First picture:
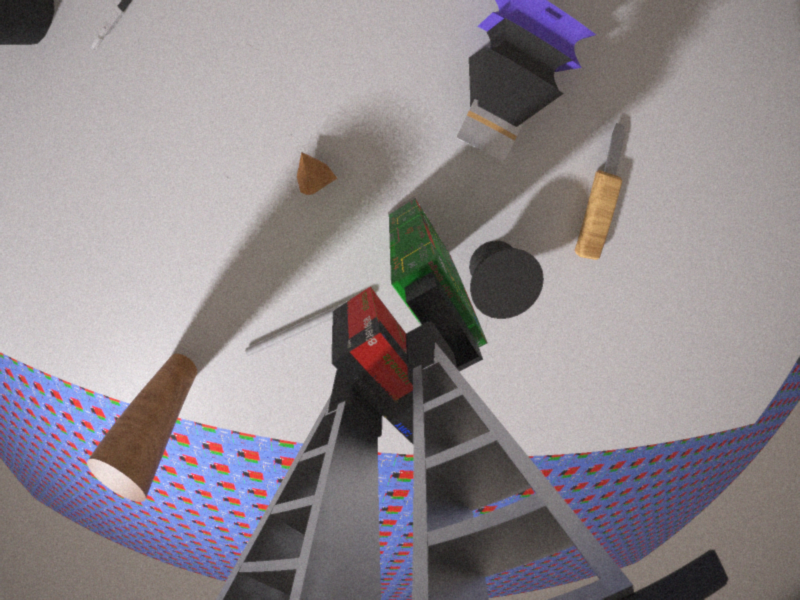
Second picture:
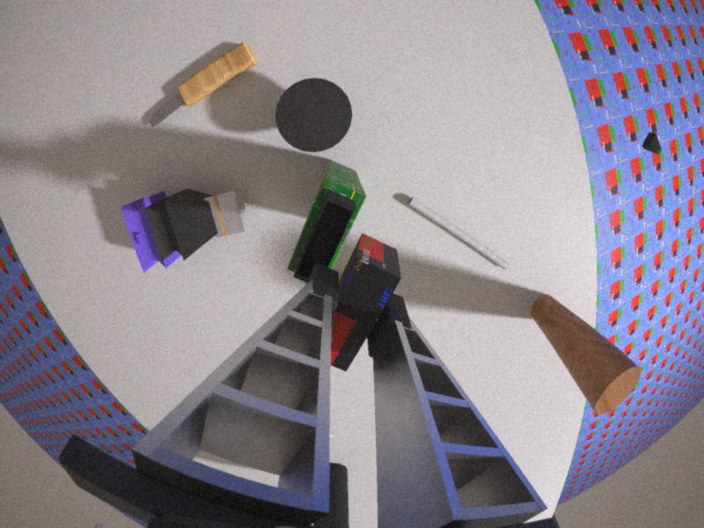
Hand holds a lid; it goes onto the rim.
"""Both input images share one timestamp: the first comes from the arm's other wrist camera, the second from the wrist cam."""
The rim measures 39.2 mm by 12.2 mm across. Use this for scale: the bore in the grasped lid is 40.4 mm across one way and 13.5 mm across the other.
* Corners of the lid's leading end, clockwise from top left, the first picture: (332, 310), (370, 285), (432, 366), (398, 386)
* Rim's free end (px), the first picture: (447, 333)
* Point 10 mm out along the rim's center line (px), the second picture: (321, 252)
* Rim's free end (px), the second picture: (323, 243)
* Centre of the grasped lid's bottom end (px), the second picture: (357, 283)

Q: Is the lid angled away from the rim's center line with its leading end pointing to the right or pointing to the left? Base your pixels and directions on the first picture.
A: Left
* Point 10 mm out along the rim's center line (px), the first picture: (451, 349)
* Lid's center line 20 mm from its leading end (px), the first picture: (393, 373)
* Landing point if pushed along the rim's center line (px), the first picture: (385, 338)

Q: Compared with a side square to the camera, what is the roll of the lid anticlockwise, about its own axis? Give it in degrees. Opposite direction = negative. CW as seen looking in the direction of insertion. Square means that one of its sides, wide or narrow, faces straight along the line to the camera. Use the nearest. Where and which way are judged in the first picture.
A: 23

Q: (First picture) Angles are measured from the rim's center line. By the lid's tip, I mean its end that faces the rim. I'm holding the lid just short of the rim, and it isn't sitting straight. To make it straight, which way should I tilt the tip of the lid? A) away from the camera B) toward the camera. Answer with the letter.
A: B

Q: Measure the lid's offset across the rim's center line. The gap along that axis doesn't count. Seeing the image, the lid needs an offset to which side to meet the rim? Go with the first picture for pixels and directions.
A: The right

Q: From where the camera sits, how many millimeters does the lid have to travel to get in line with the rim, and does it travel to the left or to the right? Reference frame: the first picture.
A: 23.0 mm, to the right
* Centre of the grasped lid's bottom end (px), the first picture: (385, 341)
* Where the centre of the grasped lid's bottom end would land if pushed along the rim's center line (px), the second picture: (357, 282)

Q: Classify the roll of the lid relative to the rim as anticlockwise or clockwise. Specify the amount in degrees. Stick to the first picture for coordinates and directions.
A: 0°

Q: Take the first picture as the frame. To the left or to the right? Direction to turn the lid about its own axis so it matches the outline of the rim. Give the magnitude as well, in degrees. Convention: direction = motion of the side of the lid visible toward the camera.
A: 0°

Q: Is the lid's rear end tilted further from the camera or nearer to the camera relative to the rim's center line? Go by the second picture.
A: Nearer
